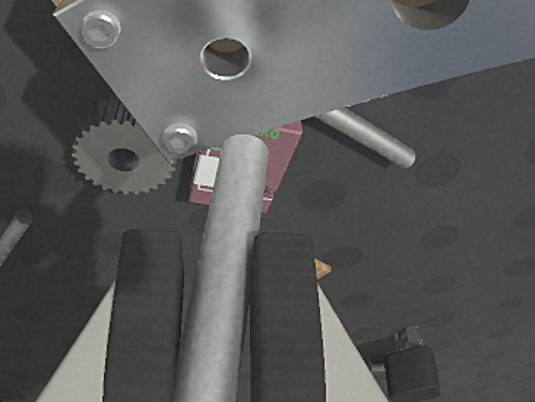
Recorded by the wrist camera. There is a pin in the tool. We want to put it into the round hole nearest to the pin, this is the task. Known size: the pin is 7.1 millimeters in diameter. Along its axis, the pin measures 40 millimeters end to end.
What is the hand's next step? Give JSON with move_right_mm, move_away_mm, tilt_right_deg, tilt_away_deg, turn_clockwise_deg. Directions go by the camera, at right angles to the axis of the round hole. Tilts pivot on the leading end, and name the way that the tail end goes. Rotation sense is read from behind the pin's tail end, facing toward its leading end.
{"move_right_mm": -2.9, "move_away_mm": -9.4, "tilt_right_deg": 8, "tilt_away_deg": 1, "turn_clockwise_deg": 0}
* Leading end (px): (245, 151)
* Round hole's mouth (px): (225, 59)
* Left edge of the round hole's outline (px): (201, 59)
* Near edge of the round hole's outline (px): (225, 39)
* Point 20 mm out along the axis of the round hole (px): (224, 148)
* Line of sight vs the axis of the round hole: 34°
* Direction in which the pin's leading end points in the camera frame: [0.14, -0.80, 0.58]
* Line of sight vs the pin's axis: 44°
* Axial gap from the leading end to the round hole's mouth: 11.0 mm
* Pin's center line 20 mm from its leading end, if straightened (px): (247, 263)
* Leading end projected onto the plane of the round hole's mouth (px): (244, 105)
